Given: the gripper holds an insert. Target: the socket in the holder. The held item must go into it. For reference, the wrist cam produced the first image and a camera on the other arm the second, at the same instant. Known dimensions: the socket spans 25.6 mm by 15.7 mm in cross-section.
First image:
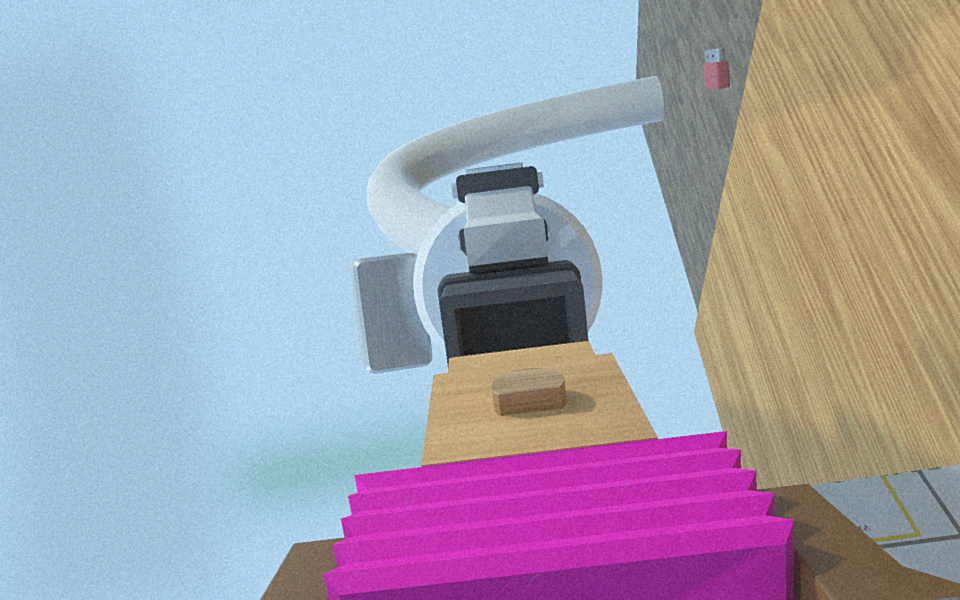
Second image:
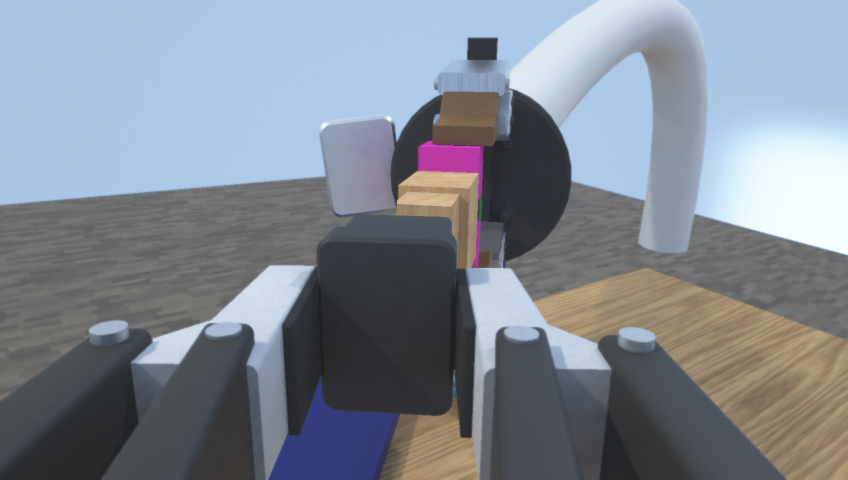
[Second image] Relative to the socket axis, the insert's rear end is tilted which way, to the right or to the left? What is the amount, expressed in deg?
5.7° right
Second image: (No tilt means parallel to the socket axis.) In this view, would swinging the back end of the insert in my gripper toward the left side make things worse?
No
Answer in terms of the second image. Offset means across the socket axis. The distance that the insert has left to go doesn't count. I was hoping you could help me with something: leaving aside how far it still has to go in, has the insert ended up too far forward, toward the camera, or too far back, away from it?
forward
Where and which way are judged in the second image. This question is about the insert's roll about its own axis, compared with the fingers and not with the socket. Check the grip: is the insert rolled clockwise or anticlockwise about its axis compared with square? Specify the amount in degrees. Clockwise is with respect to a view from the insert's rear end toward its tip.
0.0°
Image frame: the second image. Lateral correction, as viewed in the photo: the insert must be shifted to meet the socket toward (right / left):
Left
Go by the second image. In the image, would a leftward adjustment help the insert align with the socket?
Yes
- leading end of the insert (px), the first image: [523, 386]
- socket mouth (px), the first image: [515, 336]
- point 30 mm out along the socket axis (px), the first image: [522, 375]
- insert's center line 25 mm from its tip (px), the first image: [534, 452]
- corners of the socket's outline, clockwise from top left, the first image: [453, 308], [570, 294], [577, 363], [463, 377]
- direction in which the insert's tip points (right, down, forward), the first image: [-0.01, -0.28, 0.96]
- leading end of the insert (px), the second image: [423, 249]
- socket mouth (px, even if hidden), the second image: [401, 285]
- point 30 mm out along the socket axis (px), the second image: [414, 247]
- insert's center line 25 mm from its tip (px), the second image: [438, 227]
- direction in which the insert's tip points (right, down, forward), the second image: [-0.18, 0.26, -0.95]
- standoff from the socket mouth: 28.3 mm
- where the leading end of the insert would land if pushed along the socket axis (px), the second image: [413, 285]
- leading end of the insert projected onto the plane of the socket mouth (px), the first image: [517, 348]
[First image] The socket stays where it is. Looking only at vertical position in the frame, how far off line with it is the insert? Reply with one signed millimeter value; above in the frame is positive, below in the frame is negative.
-2.6 mm
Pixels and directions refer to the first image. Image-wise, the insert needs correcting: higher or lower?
Higher
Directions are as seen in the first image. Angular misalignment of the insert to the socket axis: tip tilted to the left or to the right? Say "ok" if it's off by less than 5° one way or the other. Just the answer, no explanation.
ok
